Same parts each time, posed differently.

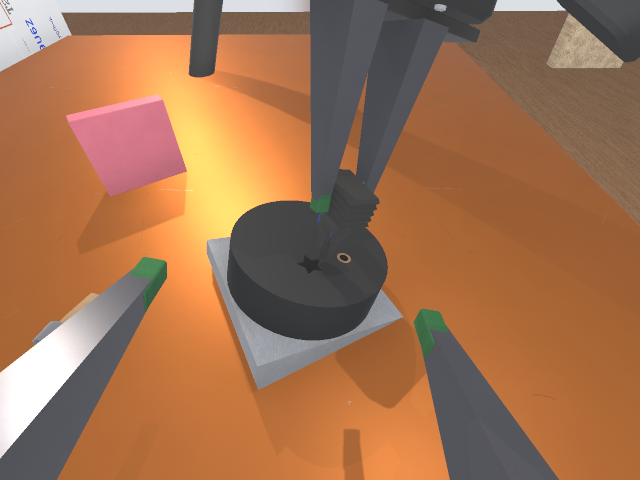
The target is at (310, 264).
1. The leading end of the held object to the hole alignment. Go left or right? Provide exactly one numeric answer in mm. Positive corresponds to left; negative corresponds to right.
5
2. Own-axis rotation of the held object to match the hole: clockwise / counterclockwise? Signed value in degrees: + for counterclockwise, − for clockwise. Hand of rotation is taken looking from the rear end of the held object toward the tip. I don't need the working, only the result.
0
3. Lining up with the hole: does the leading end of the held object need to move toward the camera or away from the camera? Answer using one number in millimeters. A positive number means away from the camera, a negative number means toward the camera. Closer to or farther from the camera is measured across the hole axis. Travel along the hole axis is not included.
-7
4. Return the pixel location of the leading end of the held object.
(321, 256)
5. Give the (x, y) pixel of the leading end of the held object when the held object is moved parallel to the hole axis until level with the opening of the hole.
(320, 259)

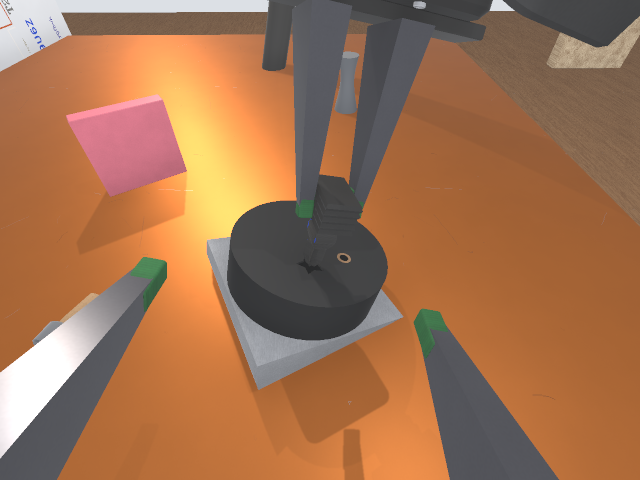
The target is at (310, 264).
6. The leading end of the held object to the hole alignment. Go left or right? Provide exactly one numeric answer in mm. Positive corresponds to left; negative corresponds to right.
0
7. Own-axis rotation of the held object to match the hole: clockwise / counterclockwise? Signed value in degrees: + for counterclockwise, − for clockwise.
14
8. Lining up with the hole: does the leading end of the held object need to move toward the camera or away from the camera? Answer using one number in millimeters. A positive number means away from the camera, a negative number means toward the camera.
0
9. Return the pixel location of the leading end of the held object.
(310, 263)
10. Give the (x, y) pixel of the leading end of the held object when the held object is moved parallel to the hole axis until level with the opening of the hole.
(310, 264)

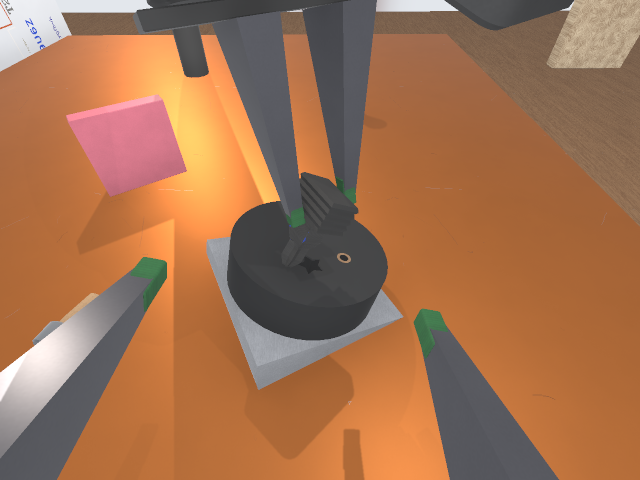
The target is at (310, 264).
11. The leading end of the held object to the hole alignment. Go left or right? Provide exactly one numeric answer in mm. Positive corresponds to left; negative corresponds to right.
-14
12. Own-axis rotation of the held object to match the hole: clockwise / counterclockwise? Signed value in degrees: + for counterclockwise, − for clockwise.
-3
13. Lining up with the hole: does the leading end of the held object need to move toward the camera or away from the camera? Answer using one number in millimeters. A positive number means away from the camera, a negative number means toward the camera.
7
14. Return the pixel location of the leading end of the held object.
(286, 264)
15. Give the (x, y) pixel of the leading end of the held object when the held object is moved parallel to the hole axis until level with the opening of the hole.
(286, 265)

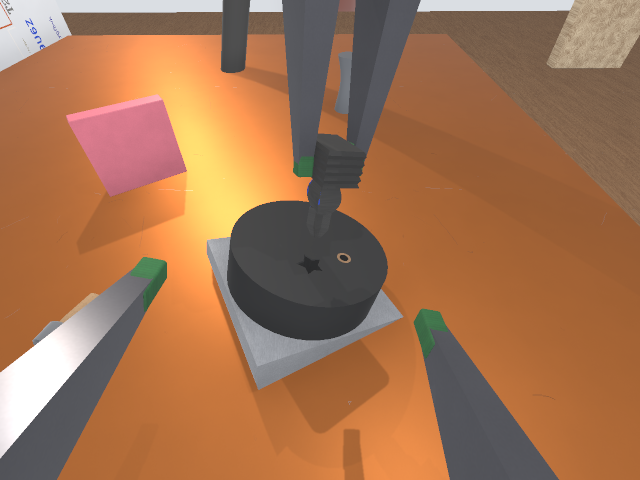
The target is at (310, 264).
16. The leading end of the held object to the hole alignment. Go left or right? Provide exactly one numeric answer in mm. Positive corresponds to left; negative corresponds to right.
-2
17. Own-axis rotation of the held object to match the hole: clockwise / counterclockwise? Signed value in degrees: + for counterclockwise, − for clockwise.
6
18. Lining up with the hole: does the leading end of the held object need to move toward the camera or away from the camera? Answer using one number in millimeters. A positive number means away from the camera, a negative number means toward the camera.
2
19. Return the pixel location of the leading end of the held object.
(316, 235)
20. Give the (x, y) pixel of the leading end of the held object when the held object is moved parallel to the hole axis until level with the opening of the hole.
(307, 265)

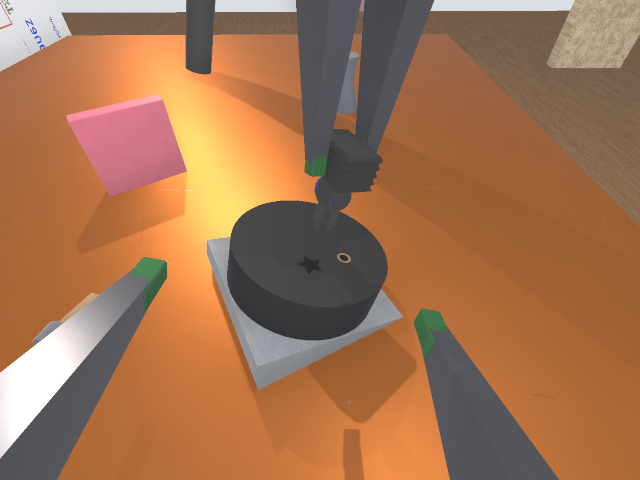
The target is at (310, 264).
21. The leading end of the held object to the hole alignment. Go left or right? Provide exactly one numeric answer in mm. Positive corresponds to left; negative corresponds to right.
0
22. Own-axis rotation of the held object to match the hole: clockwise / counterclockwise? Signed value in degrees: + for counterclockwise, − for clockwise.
0
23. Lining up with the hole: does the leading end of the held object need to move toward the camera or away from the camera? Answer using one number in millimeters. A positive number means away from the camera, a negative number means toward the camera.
0
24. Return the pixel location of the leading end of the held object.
(321, 230)
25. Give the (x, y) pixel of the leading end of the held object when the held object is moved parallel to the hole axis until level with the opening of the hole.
(310, 264)

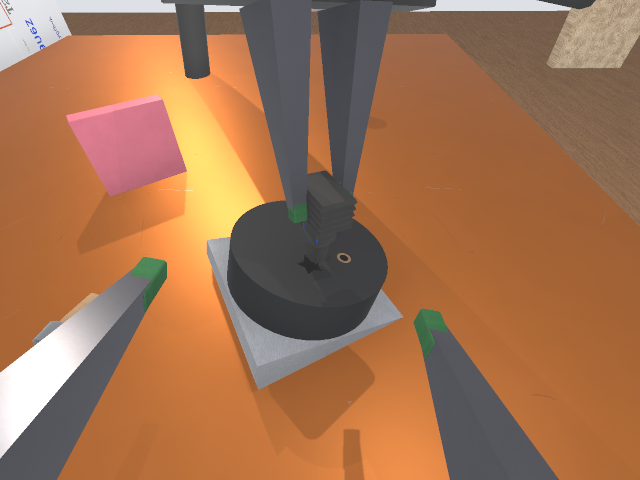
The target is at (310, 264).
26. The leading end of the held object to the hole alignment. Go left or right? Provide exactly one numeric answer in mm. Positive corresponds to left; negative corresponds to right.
2
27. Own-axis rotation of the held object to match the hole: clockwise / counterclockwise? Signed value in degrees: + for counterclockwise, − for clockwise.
-1
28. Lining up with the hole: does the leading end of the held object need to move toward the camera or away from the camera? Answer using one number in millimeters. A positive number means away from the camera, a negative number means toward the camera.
-1
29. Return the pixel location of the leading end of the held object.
(316, 261)
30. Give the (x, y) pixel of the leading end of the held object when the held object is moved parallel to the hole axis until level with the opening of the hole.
(315, 264)

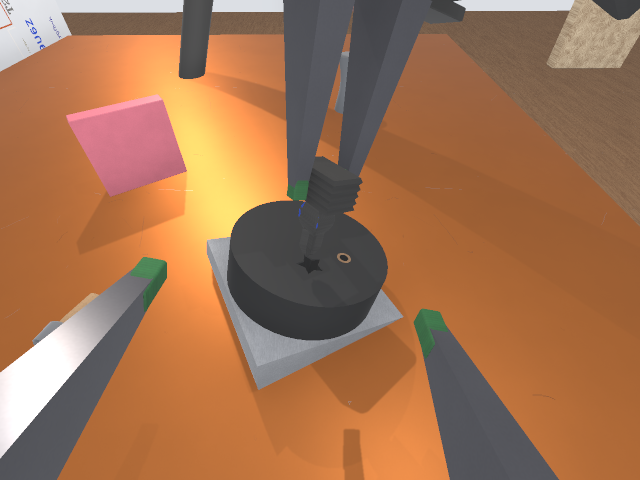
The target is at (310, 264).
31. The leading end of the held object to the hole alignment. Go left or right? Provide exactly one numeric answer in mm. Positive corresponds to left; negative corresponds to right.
-4
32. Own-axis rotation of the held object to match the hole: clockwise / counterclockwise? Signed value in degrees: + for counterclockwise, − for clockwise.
-10
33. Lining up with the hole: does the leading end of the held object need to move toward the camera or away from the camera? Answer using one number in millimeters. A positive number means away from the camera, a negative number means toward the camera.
4
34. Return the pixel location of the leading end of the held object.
(307, 253)
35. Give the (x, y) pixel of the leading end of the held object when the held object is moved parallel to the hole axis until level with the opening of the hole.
(303, 267)

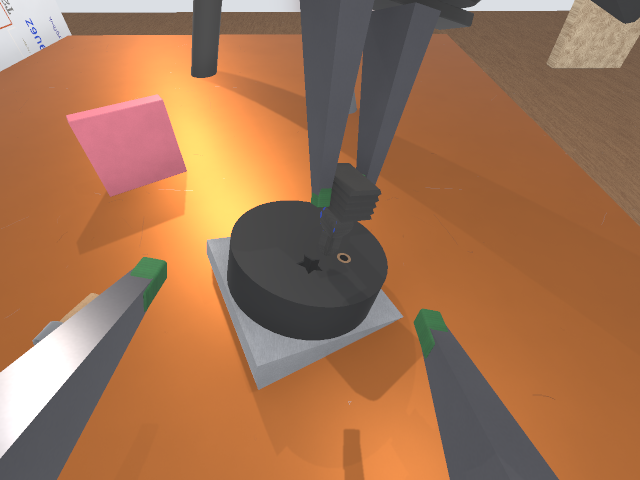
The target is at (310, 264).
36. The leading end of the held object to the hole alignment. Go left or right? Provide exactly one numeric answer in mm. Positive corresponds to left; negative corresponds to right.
7
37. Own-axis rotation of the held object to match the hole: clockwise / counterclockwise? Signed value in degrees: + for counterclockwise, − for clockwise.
0
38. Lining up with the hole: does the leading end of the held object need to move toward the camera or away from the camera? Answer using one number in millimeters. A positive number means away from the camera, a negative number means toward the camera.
-6
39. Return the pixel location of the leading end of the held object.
(325, 253)
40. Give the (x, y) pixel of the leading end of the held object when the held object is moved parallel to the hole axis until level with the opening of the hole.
(323, 262)
